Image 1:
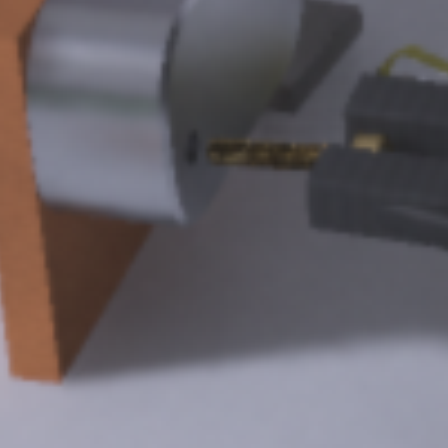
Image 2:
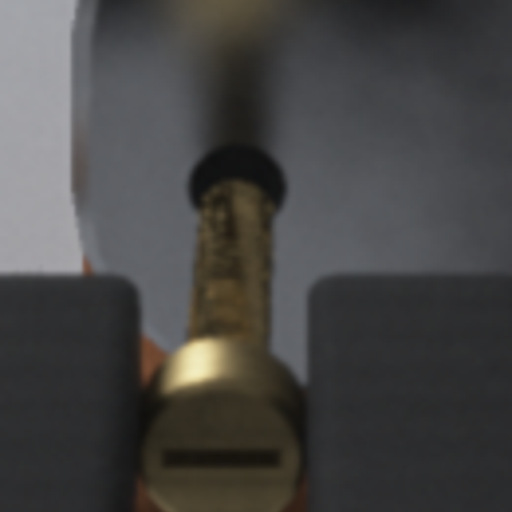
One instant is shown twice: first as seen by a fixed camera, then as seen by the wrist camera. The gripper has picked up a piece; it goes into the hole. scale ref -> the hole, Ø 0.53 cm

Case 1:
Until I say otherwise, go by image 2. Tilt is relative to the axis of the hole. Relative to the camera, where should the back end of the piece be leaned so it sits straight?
Away from the camera

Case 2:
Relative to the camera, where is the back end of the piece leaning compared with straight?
Toward the camera

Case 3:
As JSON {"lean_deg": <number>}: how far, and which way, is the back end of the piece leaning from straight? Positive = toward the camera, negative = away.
{"lean_deg": 4}
